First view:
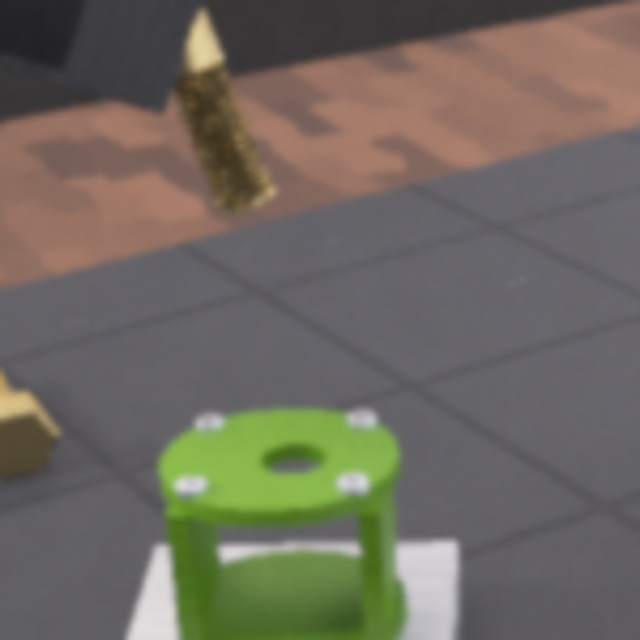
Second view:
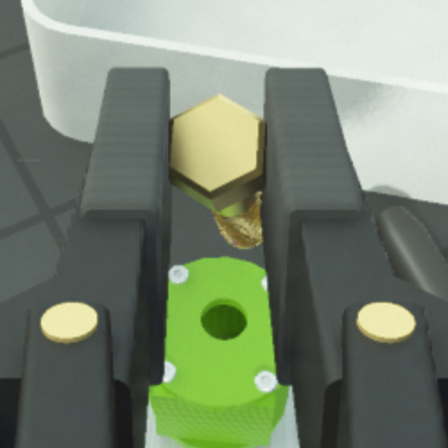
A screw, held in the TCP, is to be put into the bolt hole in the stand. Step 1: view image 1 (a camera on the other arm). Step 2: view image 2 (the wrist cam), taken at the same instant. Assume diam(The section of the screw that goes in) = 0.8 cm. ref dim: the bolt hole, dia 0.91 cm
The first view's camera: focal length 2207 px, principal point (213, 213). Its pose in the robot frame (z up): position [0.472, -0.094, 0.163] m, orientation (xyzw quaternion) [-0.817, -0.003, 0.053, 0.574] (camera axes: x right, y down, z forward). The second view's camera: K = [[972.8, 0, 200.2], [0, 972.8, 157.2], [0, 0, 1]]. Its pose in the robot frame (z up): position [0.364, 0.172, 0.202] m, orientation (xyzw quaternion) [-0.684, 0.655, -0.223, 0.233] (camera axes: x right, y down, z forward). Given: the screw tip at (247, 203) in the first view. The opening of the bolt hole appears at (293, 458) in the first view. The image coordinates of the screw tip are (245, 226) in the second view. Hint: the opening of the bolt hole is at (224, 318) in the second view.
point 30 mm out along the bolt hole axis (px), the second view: (227, 234)
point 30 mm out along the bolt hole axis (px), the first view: (276, 248)
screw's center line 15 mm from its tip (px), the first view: (203, 94)
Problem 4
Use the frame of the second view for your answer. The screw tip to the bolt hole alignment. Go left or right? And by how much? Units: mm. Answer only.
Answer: 2.9 mm left
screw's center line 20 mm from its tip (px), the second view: (230, 187)
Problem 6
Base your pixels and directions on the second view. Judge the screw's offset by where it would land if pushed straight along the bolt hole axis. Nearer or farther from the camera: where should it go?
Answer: farther
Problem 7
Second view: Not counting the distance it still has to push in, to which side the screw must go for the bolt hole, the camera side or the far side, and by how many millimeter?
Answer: To the far side, 3.0 mm.
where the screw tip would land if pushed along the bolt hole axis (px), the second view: (238, 333)
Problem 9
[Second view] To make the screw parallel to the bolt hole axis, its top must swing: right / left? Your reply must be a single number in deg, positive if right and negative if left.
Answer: 7
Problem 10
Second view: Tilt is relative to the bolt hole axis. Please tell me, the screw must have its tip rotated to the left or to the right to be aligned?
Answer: To the left.
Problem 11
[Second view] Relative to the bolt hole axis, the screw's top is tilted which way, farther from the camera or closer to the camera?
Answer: closer
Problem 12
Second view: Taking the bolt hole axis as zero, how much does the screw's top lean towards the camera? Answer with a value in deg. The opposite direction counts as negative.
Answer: 18
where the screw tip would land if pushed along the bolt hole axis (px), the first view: (269, 469)
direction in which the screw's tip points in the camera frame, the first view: [0.37, 0.91, 0.16]
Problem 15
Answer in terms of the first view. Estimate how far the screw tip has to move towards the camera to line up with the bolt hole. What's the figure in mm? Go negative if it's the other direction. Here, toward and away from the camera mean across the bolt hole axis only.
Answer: -2.6
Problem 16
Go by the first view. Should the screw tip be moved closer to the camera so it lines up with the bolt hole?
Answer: no
